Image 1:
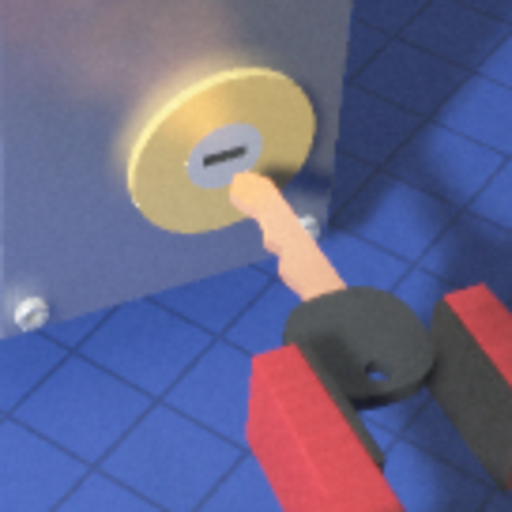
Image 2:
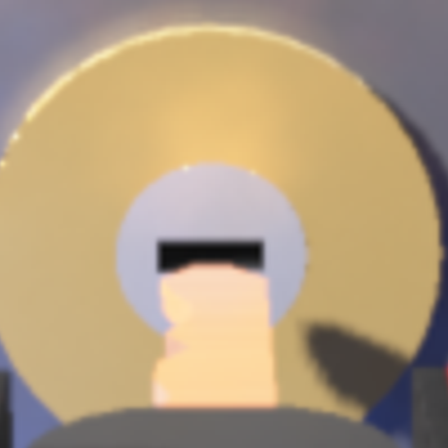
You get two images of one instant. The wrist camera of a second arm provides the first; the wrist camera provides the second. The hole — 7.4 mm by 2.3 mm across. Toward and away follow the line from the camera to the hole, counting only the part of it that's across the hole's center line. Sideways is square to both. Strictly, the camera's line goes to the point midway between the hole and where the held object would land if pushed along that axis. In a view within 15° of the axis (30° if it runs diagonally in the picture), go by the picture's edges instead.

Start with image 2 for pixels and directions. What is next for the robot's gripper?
It's lined up and straight, so slide it straight in.
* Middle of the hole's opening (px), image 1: (224, 156)
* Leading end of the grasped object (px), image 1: (239, 178)
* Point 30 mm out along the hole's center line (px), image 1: (314, 283)
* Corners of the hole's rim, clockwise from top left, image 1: (203, 156), (246, 144), (245, 155), (203, 167)
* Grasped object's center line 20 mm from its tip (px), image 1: (299, 263)
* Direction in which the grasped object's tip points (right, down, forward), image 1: [-0.39, -0.58, 0.71]
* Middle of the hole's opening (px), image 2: (211, 255)
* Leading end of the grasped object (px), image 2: (211, 280)
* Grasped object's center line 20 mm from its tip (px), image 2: (212, 381)
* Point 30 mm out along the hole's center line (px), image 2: (212, 407)
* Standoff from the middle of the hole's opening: 5.4 mm
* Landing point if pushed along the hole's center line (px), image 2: (211, 256)
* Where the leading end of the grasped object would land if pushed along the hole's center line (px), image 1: (224, 156)
